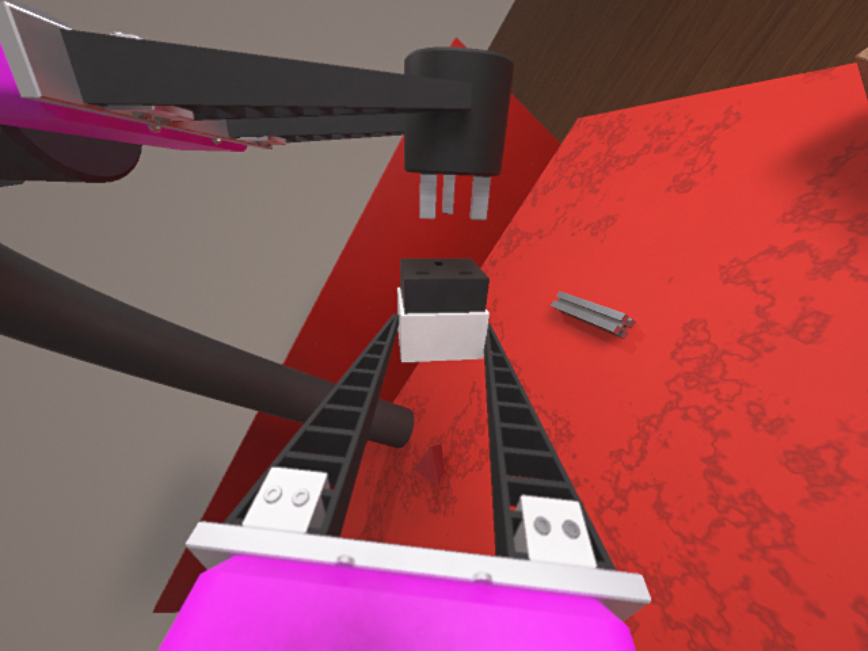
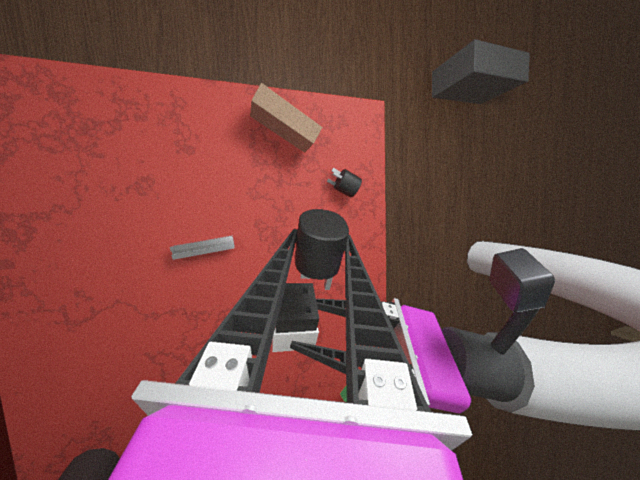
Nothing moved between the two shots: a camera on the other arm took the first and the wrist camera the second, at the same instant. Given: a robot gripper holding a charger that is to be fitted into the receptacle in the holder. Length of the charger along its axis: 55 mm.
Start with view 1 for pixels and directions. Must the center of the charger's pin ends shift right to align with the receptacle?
No

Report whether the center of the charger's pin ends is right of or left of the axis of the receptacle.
Right

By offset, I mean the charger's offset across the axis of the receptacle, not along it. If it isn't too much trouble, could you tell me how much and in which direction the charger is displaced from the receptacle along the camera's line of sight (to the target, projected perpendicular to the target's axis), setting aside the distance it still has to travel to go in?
12.1 mm toward the camera

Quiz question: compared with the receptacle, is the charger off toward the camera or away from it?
Toward it

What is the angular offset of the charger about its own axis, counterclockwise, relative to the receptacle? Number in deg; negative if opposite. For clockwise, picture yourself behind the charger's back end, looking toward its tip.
-2

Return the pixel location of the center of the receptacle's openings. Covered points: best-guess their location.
(441, 267)

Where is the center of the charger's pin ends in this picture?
(449, 215)

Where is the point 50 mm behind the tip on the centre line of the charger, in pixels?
(457, 79)

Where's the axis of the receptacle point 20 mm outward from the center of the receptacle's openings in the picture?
(443, 228)

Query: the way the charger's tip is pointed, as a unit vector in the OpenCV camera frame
[-0.04, 0.89, 0.45]

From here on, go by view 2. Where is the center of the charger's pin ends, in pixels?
(313, 277)

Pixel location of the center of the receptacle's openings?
(296, 299)

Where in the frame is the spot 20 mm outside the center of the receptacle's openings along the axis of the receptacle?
(298, 284)

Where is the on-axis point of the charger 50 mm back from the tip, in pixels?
(322, 228)

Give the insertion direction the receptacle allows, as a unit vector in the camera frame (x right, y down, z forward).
[-0.15, 0.81, 0.57]

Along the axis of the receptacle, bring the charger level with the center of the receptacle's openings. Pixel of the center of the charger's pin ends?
(309, 299)

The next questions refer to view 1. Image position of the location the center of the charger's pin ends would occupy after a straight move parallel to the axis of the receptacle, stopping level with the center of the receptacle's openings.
(445, 275)
